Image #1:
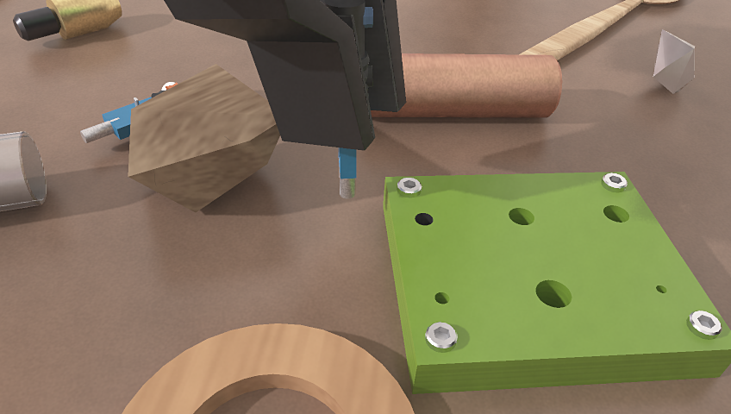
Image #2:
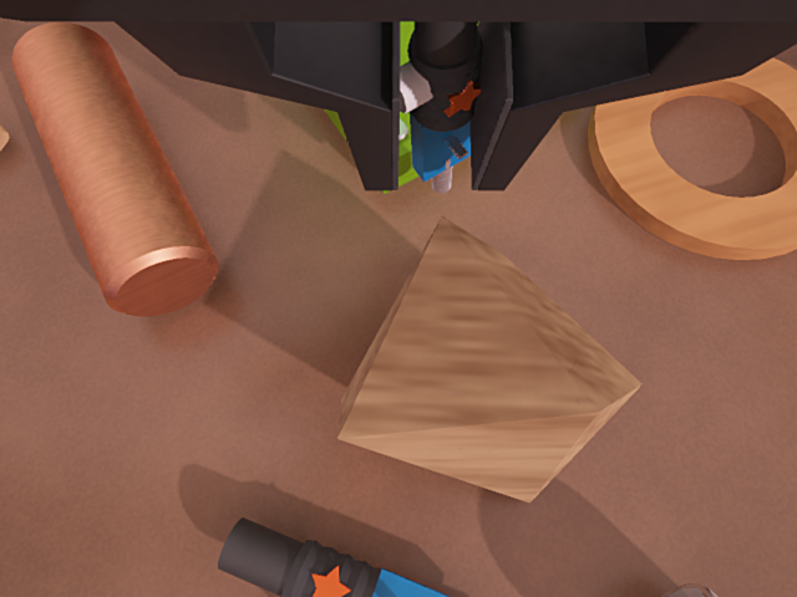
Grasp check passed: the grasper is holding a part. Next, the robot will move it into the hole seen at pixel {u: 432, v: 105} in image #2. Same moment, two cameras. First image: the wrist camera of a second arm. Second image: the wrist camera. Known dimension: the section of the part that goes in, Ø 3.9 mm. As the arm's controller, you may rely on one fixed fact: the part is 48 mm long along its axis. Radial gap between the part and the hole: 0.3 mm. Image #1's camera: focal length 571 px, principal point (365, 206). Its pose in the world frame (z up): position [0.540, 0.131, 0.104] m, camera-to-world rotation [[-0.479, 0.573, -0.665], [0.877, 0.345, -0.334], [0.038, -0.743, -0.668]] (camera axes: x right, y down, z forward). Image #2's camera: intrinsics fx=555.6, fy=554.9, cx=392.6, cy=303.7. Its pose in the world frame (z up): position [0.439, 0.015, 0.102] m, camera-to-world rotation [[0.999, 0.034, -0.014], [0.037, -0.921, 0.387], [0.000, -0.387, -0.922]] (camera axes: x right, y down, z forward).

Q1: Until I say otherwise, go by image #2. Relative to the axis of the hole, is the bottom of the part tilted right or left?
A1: Right
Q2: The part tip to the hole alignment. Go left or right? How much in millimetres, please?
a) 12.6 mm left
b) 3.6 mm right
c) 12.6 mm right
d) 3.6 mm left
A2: d
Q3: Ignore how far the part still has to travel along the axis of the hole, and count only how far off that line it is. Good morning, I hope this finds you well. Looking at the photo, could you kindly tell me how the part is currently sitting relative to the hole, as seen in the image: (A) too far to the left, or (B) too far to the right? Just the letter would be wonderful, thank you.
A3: B
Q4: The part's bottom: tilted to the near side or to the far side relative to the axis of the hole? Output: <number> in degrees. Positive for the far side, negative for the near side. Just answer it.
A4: 4
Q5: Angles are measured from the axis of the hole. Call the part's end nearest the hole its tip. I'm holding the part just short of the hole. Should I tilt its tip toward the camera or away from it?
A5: Toward the camera.
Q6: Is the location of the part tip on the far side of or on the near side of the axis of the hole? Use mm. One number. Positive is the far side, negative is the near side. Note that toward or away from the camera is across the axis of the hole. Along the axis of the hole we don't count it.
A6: -19.9
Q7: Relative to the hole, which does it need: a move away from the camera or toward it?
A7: away
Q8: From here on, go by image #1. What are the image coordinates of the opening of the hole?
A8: (424, 219)
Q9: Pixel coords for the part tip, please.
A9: (347, 194)
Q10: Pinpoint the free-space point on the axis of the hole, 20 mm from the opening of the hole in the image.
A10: (433, 152)
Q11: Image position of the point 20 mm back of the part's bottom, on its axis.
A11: (346, 123)
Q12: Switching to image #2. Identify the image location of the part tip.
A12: (441, 185)
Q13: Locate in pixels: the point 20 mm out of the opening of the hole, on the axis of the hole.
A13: (439, 24)
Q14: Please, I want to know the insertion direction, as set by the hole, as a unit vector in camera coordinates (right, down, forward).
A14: [0.00, 0.39, 0.92]
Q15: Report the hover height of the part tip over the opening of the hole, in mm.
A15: 0.3
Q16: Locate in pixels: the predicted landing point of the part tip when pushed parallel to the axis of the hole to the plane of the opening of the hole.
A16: (441, 186)
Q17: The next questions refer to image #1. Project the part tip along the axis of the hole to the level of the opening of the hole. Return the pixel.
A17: (347, 195)
